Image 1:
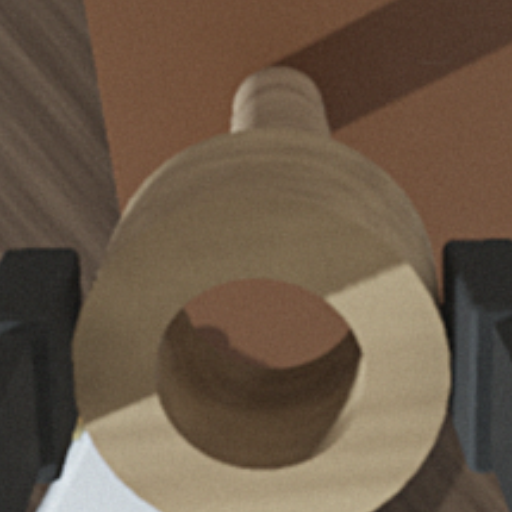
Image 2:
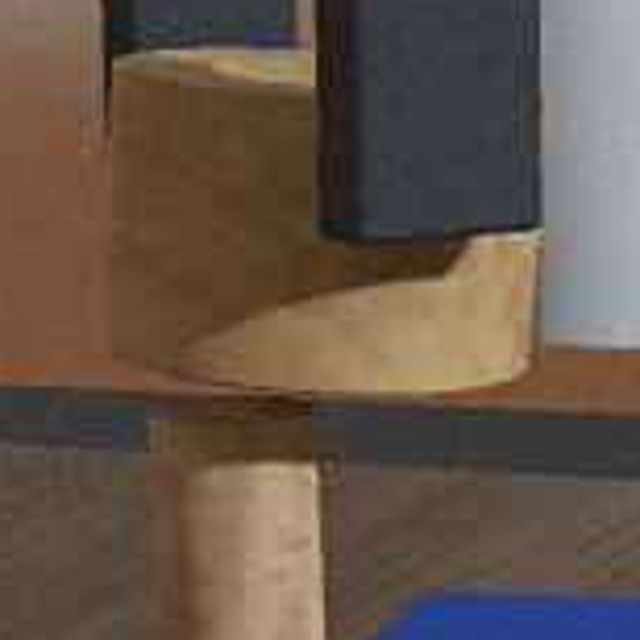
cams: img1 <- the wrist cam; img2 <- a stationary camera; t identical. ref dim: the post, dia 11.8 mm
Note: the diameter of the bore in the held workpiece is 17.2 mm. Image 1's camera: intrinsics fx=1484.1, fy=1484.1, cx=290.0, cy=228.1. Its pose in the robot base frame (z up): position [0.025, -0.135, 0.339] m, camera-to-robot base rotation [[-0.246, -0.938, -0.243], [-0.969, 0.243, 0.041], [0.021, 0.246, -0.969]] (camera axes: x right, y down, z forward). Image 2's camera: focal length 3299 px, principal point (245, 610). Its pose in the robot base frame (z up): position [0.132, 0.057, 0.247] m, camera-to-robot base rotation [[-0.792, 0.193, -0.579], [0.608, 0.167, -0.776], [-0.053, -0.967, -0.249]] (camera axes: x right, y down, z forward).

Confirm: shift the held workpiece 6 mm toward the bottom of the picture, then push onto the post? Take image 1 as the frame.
No. That move goes the wrong way. Tilt the held workpiece's rear end 3° to the right and 5° toward the top of the picture, pivoting on its leading end. Shift the held workpiece 6 mm toward the top of the picture. Then push it straight on.
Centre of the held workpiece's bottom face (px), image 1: (271, 284)
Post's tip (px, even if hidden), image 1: (286, 212)
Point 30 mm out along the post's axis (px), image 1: (293, 306)
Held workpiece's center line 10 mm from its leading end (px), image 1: (266, 327)
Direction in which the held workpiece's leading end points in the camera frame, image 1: [0.04, -0.34, 0.94]
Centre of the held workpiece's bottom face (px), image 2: (313, 353)
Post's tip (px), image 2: (231, 410)
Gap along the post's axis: 4 mm
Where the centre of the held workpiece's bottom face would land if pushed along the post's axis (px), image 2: (316, 402)
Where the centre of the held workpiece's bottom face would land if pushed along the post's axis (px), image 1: (271, 274)
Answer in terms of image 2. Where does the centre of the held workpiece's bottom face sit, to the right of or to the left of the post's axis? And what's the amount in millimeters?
6 mm right
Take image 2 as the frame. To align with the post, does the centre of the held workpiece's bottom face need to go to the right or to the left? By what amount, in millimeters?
6 mm left
